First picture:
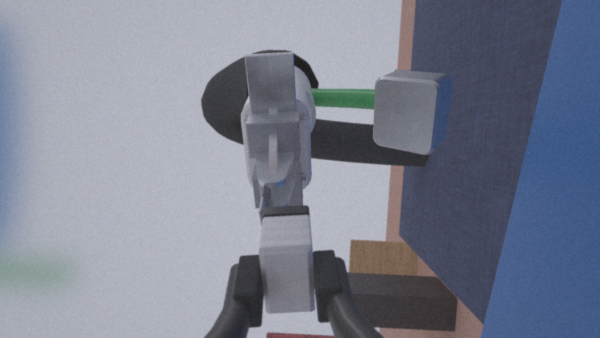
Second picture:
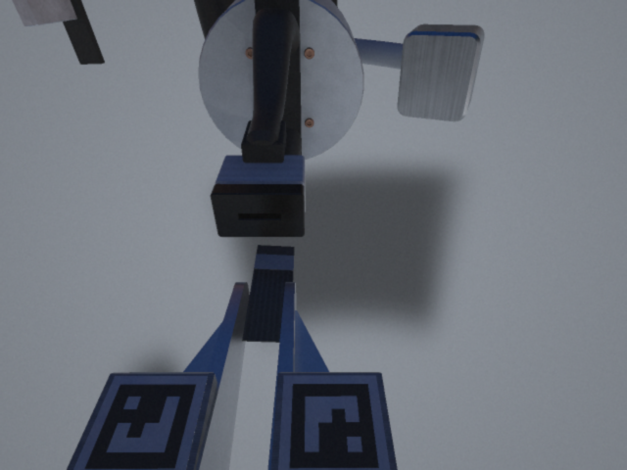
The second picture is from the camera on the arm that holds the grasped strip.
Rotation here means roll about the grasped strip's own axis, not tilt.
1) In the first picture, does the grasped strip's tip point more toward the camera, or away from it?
toward
